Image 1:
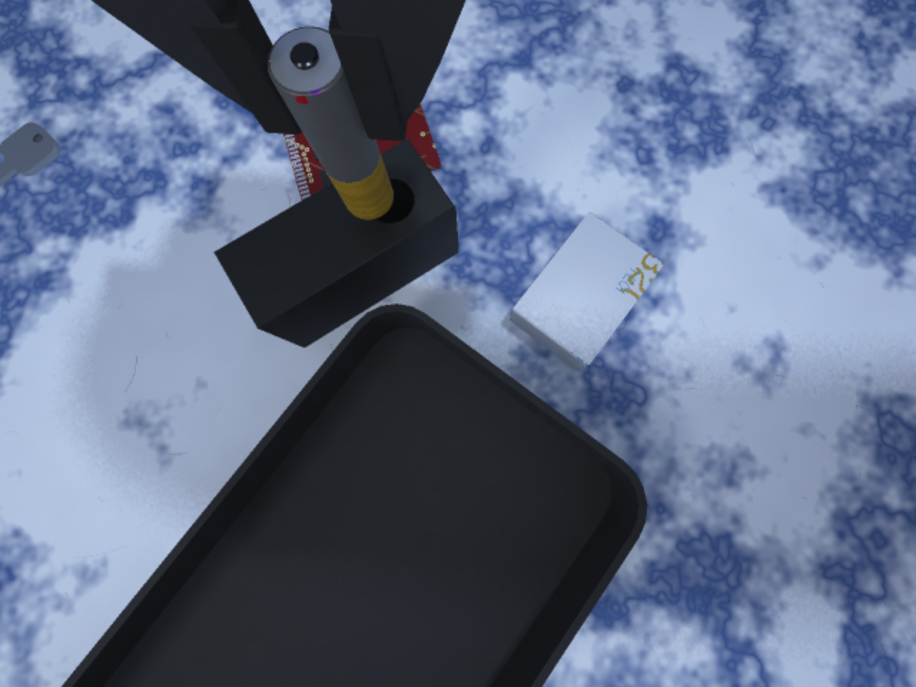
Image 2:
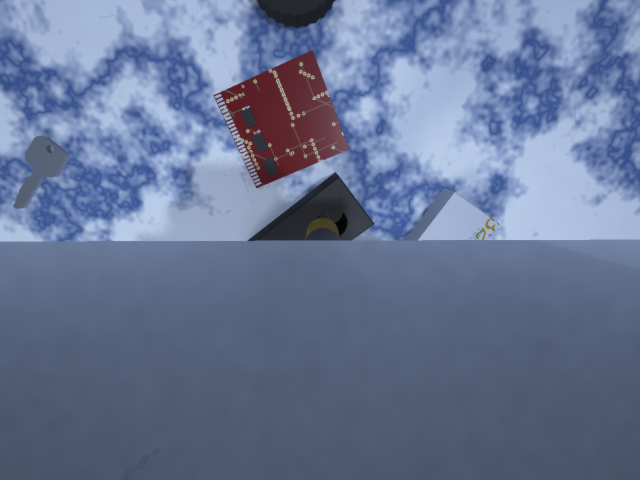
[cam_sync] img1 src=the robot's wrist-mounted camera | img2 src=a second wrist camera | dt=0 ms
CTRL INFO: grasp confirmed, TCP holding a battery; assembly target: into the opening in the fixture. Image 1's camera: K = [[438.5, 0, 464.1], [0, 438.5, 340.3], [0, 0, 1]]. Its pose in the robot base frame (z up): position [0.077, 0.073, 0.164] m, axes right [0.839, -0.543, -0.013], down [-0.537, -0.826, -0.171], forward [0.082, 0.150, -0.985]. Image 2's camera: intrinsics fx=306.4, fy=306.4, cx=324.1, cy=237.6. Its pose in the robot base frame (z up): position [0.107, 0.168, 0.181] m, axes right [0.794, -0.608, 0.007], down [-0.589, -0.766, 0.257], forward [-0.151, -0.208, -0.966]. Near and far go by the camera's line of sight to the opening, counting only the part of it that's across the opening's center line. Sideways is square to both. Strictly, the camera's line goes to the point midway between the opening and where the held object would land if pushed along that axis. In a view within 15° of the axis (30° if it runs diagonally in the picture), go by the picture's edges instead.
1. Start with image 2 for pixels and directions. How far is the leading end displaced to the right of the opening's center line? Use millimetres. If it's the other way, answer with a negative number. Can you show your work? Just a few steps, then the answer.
Leading end at (322, 233), opening at (332, 222)
Gap along the axis ≈ 7.4 mm
Pushed straight in, it lands at (322, 229)
Its miss has a component of 9.4 px to the left
Scale that way ≈ 2.1 px/mm
Offset = 9.4 / 2.1 = 4.5 mm
Final answer: -4.5
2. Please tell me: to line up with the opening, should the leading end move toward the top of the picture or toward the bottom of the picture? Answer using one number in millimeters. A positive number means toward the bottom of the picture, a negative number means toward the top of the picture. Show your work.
Leading end at (322, 233), opening at (332, 222)
Gap along the axis ≈ 7.4 mm
Pushed straight in, it lands at (322, 229)
Its miss has a component of 6.3 px toward the bottom of the picture
Scale that way ≈ 2.05 px/mm
Offset = 6.3 / 2.05 = 3.1 mm
Final answer: -3.1
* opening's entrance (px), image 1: (390, 200)
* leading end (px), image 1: (369, 197)
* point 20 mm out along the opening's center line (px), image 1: (376, 163)
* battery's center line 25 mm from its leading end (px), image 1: (345, 144)
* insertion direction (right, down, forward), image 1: [0.01, 0.17, 0.99]
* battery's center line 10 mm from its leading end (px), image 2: (322, 238)
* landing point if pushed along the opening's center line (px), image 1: (374, 209)
